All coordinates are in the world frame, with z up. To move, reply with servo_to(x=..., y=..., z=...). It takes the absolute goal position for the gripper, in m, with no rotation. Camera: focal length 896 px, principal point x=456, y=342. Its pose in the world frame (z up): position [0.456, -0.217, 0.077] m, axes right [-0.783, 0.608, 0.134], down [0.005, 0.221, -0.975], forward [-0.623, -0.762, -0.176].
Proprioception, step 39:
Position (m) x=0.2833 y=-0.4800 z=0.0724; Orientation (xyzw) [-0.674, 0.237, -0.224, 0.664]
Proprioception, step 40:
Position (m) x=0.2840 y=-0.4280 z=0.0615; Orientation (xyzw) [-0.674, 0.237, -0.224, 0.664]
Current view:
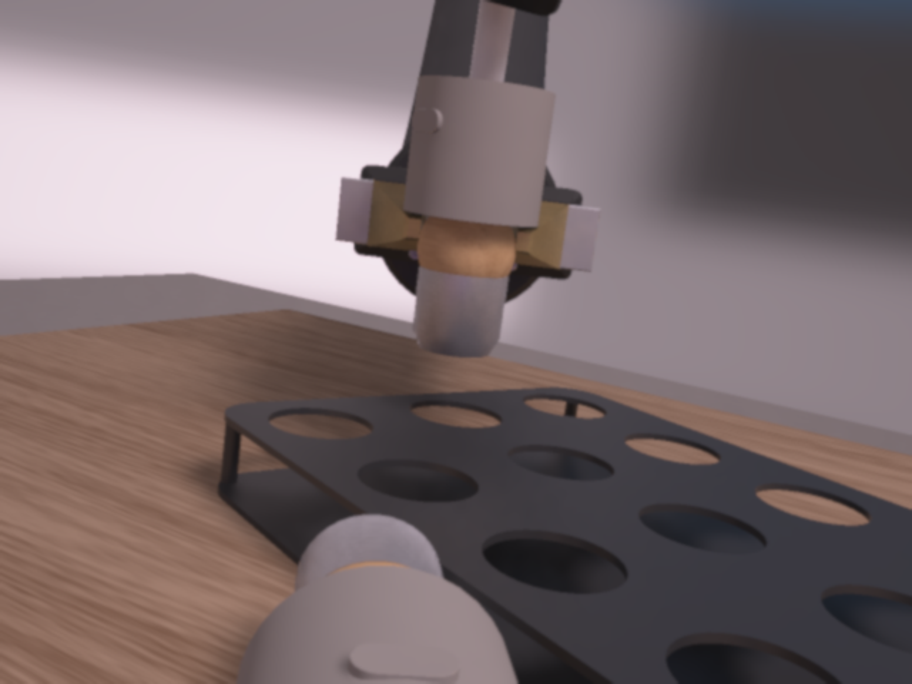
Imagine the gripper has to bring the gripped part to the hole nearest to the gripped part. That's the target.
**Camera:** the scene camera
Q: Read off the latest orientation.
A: [-0.674, 0.237, -0.224, 0.664]

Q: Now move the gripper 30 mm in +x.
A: servo_to(x=0.3140, y=-0.4280, z=0.0615)
